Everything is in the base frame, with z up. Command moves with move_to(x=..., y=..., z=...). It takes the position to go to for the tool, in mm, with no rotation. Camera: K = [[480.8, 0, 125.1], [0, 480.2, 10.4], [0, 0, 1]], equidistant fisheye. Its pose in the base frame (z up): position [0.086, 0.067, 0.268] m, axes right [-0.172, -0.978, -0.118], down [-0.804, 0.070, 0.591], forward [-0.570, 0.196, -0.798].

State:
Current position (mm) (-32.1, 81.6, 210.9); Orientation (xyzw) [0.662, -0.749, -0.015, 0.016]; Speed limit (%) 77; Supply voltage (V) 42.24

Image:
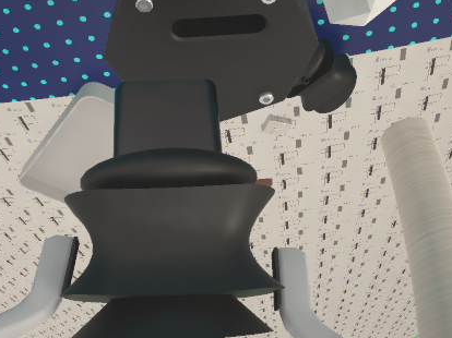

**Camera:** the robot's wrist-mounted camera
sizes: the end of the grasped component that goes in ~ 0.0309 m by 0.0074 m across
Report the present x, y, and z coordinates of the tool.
(-32.1, 81.6, 210.9)
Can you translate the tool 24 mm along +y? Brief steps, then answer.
Now at (-32.1, 81.6, 210.9)
Move by (0.0, 24.0, 0.0)
x: -32.1 + 0.0 = -32.1
y: 81.6 + 24.0 = 105.6
z: 210.9 + 0.0 = 210.9
=> move_to(x=-32.1, y=105.6, z=210.9)
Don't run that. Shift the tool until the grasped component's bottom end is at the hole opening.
move_to(x=-27.3, y=64.4, z=190.5)
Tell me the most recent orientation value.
[0.662, -0.749, -0.015, 0.016]
